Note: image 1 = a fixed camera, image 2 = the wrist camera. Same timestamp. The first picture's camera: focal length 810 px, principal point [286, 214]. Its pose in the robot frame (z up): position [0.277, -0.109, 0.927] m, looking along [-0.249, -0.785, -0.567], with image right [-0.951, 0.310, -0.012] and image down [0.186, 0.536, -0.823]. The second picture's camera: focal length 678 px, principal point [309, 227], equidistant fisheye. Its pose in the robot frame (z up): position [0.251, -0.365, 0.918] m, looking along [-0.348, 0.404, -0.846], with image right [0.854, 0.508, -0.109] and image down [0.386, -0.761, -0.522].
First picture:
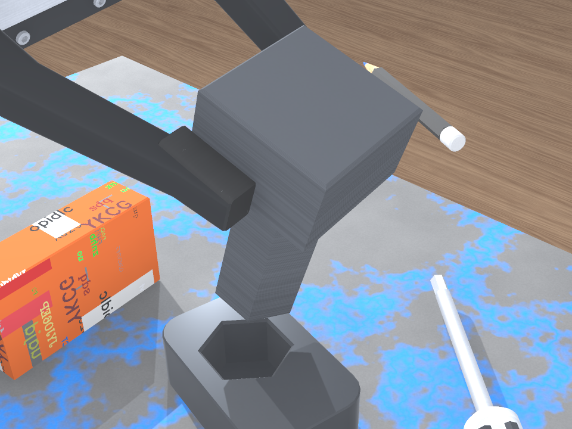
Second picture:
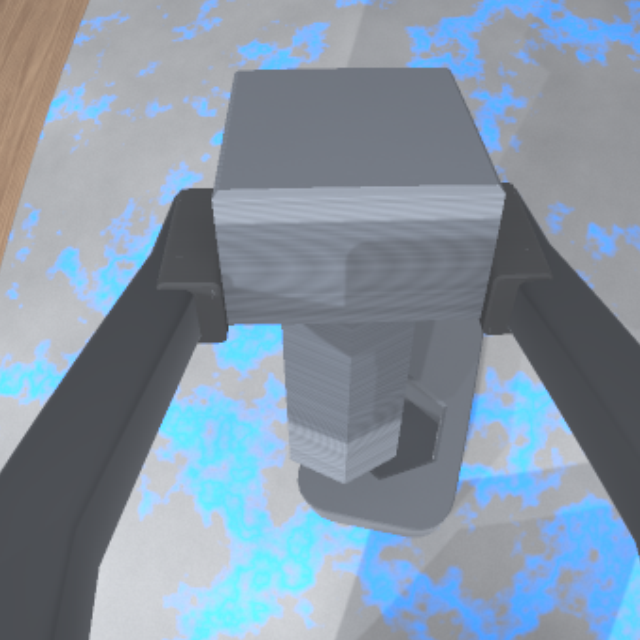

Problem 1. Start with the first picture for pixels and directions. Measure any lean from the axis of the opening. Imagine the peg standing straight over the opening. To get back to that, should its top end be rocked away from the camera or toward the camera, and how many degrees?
Away from the camera, 18.3 degrees.
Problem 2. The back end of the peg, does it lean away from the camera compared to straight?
No
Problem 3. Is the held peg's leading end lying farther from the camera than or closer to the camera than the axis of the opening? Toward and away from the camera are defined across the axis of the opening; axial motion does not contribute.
Farther
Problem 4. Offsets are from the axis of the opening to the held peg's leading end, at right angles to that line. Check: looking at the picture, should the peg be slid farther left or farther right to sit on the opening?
Farther left
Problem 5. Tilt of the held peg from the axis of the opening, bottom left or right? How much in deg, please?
10.6° left
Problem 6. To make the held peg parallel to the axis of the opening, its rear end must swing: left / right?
Left
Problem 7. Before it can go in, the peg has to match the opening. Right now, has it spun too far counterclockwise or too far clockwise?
counterclockwise
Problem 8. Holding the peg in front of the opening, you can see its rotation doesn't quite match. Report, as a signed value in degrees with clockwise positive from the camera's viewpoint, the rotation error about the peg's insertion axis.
-16.6 degrees
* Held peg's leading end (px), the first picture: [257, 284]
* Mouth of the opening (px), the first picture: [246, 347]
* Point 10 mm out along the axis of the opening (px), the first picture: [245, 327]
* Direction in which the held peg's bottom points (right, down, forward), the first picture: [-0.19, 0.60, 0.77]
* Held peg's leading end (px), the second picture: [341, 433]
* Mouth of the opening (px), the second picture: [391, 423]
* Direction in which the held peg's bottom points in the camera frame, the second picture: [0.01, 0.79, 0.62]
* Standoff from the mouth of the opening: 17.1 mm
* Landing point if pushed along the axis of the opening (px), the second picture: [345, 447]
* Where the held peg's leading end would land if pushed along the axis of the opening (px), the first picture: [258, 319]
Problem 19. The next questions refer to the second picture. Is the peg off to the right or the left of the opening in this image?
The left
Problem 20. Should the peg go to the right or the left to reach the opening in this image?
The right
